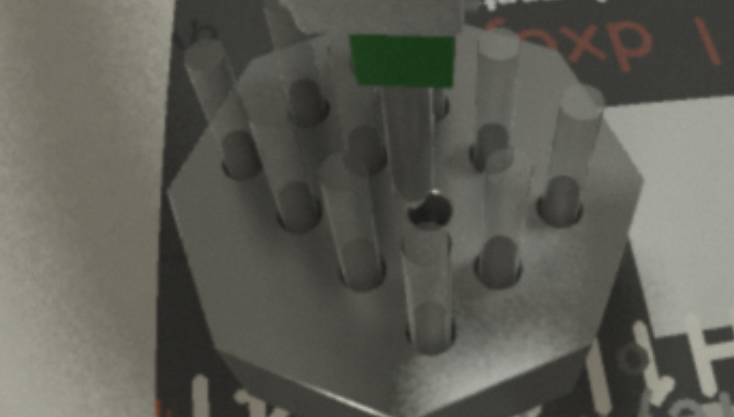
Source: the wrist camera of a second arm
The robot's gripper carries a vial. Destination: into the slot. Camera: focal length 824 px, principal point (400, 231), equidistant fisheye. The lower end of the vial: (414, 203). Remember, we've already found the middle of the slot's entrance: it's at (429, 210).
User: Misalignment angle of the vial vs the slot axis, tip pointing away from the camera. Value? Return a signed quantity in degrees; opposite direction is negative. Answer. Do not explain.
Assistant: 0
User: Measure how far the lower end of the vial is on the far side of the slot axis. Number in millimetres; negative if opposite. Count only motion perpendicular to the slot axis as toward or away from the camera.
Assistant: -9.5
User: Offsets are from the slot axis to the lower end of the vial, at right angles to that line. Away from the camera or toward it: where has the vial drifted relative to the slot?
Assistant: Toward it
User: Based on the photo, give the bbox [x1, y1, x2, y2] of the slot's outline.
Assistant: [407, 191, 451, 229]
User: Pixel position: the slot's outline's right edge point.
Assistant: (451, 209)
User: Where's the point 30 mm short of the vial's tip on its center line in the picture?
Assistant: (408, 120)
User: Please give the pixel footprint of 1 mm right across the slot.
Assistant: 4.1
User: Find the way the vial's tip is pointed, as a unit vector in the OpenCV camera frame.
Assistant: [0.05, 0.48, 0.87]
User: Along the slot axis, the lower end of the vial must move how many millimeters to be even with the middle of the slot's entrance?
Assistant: 19.2 mm
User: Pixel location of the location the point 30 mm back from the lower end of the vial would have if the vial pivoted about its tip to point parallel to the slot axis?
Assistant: (408, 120)
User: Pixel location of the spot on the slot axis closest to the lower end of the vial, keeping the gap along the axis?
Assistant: (427, 166)
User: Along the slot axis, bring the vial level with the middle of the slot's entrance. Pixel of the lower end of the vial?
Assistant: (417, 245)
